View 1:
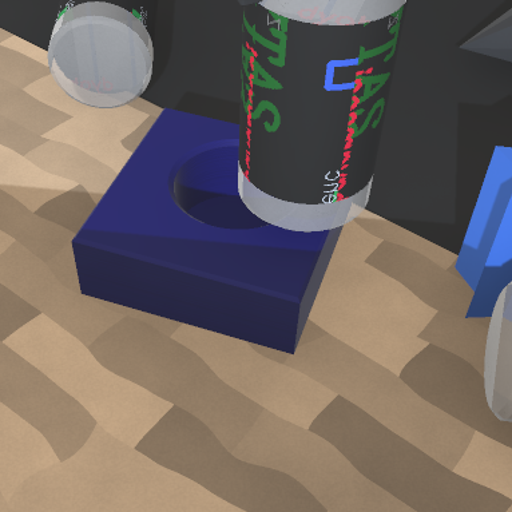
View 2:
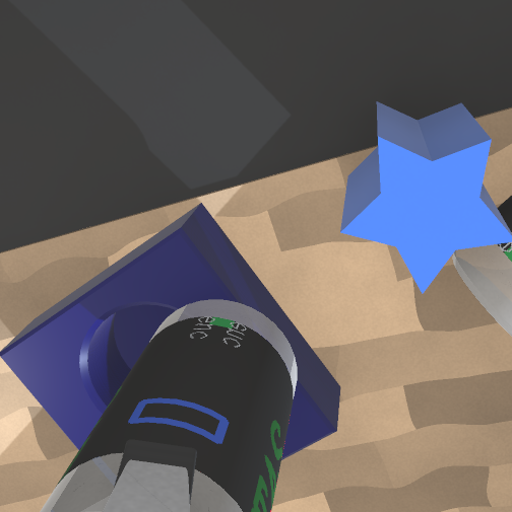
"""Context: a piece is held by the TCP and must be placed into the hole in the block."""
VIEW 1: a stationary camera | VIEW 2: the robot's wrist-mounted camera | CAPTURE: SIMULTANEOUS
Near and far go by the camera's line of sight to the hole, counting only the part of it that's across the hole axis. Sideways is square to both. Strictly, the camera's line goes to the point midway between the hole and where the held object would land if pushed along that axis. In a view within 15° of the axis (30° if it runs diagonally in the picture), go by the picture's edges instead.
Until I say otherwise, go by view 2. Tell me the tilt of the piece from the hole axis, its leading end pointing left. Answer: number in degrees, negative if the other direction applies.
0
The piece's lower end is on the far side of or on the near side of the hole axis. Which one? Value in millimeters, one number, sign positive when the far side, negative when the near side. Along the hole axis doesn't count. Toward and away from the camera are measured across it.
-17
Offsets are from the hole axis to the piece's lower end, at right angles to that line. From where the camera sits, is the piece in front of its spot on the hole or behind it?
in front
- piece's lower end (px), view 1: [303, 191]
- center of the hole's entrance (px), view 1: [237, 181]
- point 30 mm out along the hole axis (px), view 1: [239, 101]
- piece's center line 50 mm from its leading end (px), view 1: [320, 39]
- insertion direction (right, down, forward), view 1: [-0.02, 0.64, 0.77]
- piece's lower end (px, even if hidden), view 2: [223, 364]
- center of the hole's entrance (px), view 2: [153, 373]
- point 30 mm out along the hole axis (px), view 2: [117, 436]
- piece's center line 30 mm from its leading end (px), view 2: [196, 431]
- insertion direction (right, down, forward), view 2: [0.17, -0.29, 0.94]
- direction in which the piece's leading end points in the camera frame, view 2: [0.17, -0.29, 0.94]
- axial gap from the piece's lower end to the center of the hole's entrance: 8 mm
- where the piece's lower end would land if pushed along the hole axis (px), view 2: [229, 351]
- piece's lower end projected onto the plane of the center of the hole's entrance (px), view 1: [300, 210]
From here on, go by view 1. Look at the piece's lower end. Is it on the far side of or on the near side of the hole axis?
near side
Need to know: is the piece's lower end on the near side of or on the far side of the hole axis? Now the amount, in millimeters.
near side, 12 mm
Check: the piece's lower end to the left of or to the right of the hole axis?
right
